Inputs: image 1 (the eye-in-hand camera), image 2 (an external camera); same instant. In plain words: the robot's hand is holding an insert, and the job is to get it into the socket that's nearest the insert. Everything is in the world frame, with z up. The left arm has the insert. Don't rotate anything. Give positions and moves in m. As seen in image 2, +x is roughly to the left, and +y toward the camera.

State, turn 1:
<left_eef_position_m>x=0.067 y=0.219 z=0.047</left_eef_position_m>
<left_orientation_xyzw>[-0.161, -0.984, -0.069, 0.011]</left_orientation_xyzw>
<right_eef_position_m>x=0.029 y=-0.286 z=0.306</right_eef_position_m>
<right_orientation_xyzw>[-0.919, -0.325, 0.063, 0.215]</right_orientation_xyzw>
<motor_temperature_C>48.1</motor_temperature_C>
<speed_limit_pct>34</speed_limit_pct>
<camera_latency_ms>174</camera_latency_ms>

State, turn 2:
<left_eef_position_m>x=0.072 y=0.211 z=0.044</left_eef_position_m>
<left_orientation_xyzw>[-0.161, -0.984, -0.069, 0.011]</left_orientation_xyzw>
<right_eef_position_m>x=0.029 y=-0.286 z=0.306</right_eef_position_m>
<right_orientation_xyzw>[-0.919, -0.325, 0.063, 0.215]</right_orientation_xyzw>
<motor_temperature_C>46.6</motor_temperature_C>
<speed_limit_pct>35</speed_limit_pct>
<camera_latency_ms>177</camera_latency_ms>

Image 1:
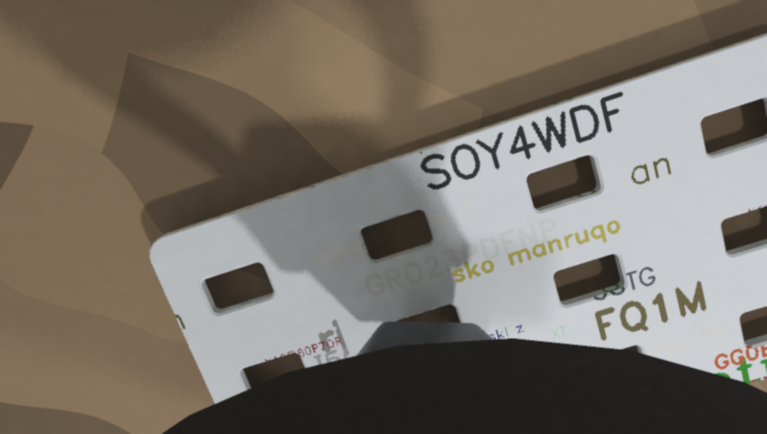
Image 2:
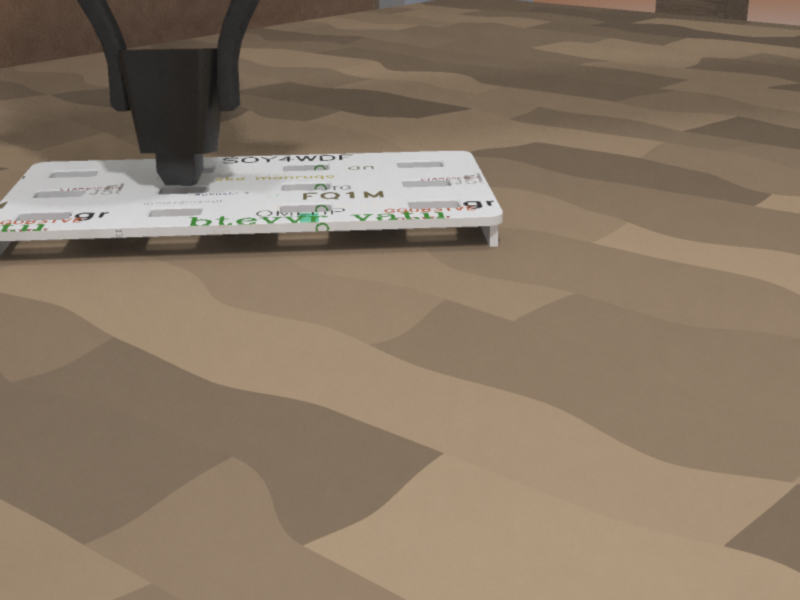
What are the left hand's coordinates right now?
x=0.072 y=0.211 z=0.044
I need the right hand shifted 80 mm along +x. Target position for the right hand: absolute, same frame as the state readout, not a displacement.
x=0.109 y=-0.286 z=0.306
